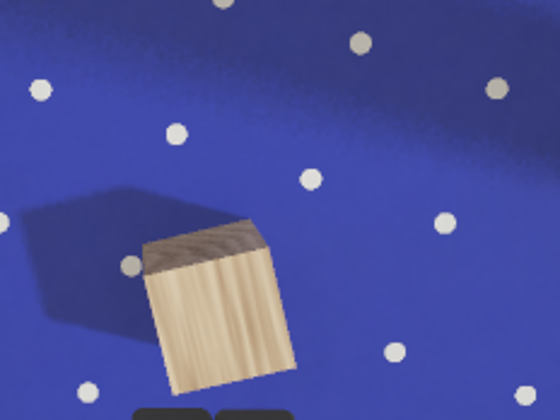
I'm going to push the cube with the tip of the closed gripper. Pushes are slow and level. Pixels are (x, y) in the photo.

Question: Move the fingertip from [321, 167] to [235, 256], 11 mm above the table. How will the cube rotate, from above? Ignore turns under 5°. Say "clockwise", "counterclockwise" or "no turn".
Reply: counterclockwise
